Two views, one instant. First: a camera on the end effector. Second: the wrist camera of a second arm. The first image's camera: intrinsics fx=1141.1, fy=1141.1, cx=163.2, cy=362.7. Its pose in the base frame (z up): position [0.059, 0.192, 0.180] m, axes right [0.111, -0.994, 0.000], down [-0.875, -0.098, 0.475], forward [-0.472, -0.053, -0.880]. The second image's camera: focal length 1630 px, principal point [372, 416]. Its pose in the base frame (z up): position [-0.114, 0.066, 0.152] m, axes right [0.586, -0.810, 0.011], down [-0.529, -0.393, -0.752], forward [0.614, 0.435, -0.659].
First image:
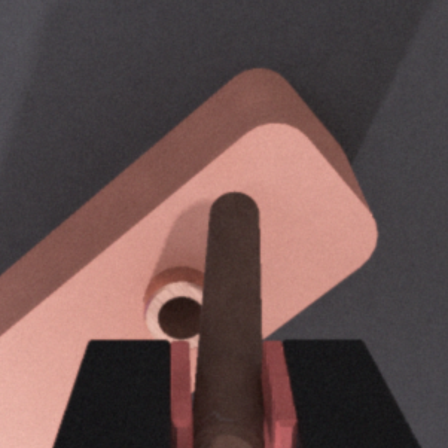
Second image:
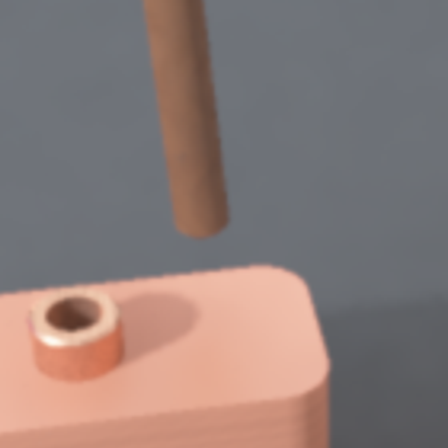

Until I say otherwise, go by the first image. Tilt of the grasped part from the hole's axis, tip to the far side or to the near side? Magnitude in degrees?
far side, 0.5 deg

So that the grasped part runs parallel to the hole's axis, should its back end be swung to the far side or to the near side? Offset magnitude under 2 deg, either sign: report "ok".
ok

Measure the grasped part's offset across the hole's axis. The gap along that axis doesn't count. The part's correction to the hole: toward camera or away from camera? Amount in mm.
Away from camera, 16.6 mm.

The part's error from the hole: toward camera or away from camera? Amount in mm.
Toward camera, 16.6 mm.
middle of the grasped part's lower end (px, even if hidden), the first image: [234, 213]
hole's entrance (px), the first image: [181, 318]
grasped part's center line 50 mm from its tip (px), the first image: [228, 407]
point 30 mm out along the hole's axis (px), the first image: [185, 430]
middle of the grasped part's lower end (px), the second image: [203, 226]
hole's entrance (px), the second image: [74, 314]
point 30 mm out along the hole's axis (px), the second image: [42, 86]
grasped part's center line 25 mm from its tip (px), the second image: [178, 34]
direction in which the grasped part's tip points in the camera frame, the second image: [0.05, 0.77, 0.63]
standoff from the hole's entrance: 4.4 mm
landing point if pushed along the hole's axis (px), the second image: [205, 256]
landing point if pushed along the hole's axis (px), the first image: [232, 201]
